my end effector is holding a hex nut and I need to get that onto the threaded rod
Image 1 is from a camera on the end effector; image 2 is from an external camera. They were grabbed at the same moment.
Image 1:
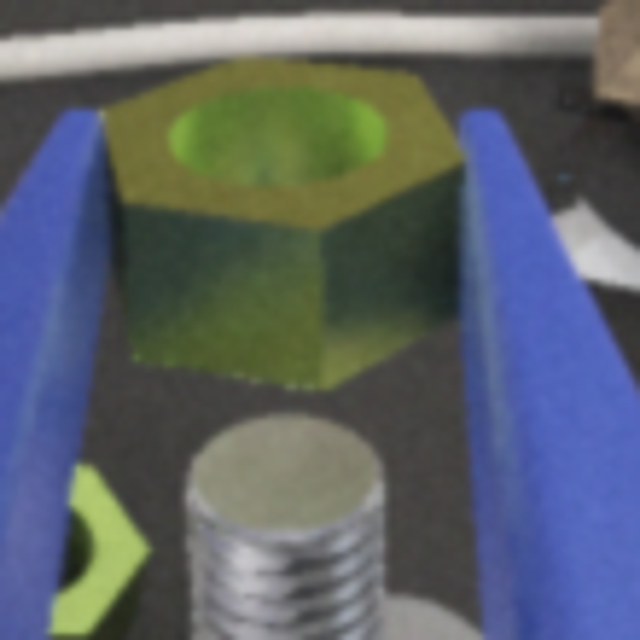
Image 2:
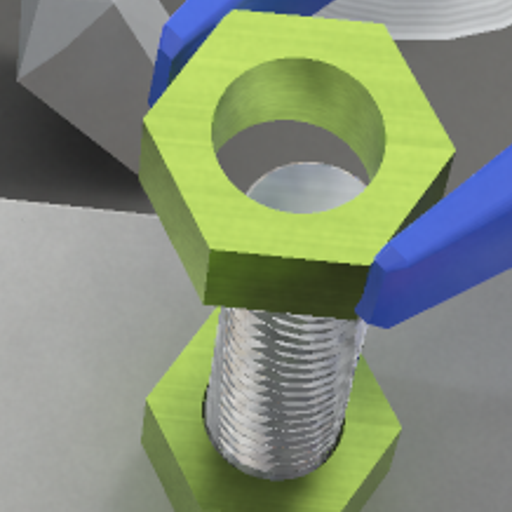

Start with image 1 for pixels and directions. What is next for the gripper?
Shift the hex nut 5 mm to the near side. Then guide it straight on.
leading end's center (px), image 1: (283, 288)
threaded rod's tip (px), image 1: (285, 472)
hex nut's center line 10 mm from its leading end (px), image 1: (280, 176)
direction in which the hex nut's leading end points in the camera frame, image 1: [0.01, 0.92, 0.40]
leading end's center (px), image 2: (288, 194)
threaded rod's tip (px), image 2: (312, 226)
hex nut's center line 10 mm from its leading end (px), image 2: (295, 150)
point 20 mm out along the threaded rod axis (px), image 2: (331, 135)
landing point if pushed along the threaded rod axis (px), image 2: (276, 255)
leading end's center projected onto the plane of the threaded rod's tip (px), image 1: (286, 431)
